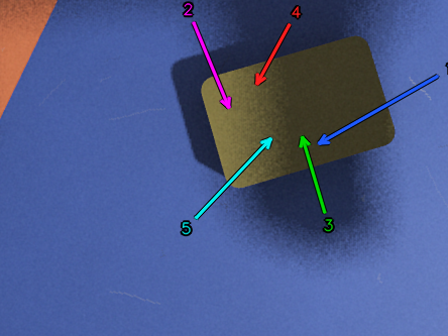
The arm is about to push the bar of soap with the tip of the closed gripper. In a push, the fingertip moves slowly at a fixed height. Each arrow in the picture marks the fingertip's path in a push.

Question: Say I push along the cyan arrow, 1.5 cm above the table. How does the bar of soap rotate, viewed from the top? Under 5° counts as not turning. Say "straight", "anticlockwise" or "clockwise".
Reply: straight
